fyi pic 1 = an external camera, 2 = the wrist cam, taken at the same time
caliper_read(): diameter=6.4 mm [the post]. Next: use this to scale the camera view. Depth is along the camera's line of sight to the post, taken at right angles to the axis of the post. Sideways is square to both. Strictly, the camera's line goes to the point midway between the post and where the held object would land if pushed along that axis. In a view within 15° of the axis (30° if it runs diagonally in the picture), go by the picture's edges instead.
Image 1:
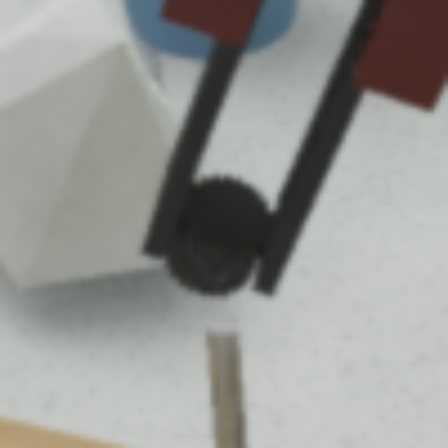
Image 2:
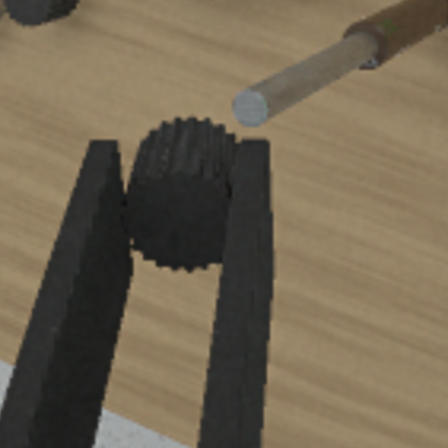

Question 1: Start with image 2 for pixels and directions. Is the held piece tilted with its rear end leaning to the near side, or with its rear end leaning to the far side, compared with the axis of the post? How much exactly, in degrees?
9° to the near side
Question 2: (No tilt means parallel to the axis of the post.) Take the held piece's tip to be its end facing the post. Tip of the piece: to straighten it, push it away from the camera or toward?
Toward
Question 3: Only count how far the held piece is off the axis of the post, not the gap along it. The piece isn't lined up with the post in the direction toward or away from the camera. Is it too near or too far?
Too far
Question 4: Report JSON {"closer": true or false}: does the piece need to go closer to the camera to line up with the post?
{"closer": true}
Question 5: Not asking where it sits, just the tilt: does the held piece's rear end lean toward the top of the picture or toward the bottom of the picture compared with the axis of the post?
down
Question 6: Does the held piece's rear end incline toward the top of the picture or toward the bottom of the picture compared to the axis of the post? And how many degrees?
23° down
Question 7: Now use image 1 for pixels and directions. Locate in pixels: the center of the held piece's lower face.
[208, 259]
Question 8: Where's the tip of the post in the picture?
[222, 324]
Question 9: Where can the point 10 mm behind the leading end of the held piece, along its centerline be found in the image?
[220, 229]
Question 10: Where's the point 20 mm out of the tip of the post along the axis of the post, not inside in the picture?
[216, 240]
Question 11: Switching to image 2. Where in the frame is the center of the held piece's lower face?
[192, 165]
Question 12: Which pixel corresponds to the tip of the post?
[248, 109]
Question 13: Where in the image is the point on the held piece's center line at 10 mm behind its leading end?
[185, 202]
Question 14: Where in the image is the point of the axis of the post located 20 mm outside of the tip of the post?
[193, 140]
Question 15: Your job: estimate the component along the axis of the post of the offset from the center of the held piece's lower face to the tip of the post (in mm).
18.8
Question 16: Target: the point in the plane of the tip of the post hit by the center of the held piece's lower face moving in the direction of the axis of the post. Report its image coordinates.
[244, 134]
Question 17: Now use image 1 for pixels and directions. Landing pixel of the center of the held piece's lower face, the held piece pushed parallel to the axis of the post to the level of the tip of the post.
[214, 339]
